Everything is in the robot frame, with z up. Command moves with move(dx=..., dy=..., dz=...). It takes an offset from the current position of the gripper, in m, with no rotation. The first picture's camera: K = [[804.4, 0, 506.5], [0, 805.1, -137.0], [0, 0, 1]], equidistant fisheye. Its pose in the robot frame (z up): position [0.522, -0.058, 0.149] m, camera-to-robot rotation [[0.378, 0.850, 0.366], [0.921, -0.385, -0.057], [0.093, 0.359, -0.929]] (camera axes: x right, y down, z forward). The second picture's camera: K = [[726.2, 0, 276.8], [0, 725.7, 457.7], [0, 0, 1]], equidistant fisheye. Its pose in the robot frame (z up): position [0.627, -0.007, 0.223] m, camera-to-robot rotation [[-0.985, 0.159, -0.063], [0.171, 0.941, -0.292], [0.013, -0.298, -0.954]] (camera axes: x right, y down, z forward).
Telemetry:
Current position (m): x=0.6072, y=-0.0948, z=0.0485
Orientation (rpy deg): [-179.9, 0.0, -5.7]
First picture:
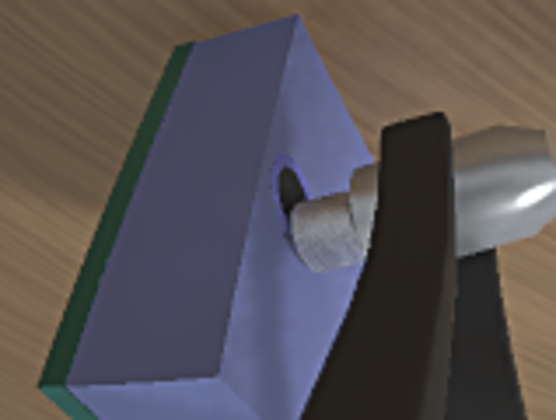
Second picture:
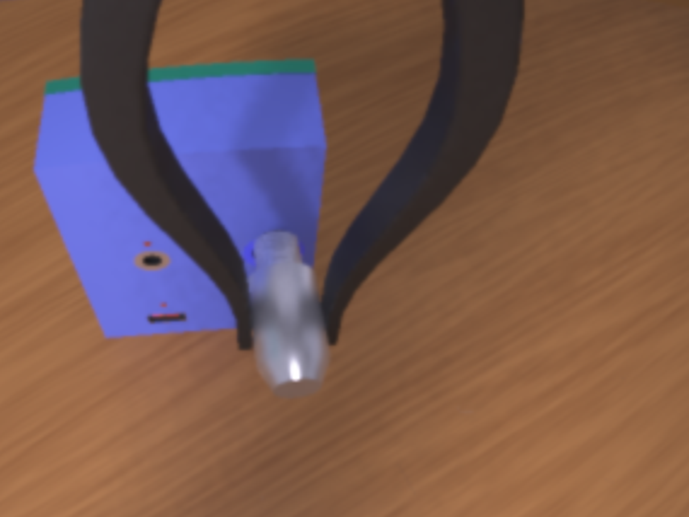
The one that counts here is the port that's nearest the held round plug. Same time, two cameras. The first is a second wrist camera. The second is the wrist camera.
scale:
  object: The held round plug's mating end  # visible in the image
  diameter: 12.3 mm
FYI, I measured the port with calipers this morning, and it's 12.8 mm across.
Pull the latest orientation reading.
[-179.9, 0.0, -5.7]
